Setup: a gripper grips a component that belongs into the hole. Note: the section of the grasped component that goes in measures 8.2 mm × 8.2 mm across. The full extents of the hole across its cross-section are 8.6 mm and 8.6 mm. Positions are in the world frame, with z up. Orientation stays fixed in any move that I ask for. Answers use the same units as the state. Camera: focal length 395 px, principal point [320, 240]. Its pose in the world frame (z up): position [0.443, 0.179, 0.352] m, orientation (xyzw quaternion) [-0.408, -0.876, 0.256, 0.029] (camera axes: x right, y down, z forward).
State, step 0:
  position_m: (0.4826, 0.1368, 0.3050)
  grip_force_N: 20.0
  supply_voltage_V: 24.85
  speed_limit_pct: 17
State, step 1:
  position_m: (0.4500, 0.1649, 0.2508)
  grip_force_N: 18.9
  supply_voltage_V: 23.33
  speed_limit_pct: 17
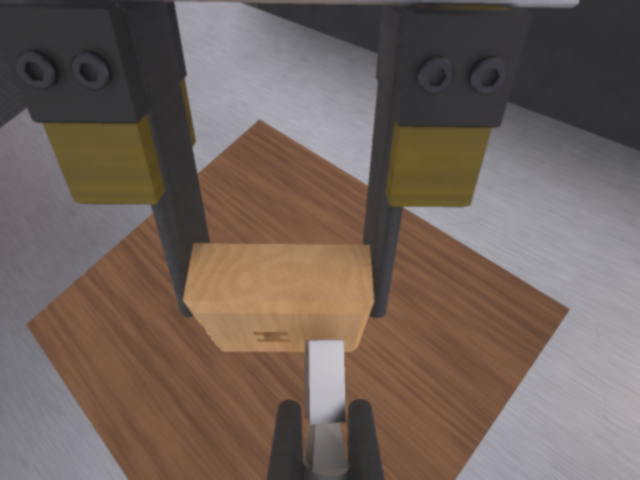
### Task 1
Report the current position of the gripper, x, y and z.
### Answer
(0.4500, 0.1649, 0.2508)

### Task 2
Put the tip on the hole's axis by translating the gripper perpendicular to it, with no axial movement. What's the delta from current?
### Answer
(0.0095, -0.0101, -0.0035)
